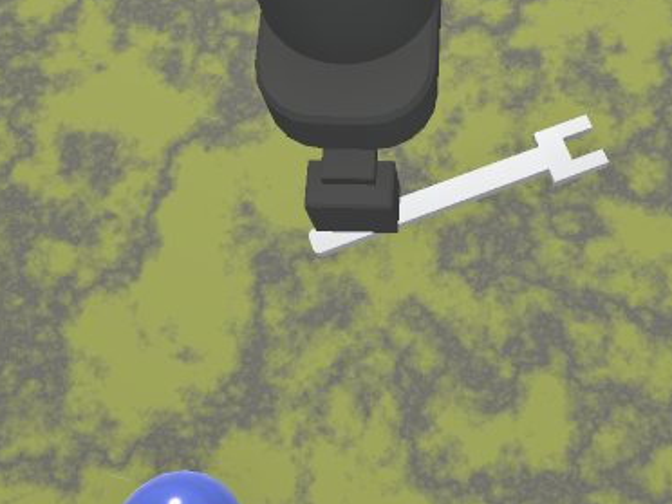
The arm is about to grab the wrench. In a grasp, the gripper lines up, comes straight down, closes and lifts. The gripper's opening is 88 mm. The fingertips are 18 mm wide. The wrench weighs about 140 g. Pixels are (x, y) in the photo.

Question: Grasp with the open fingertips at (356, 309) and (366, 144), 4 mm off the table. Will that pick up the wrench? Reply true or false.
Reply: true
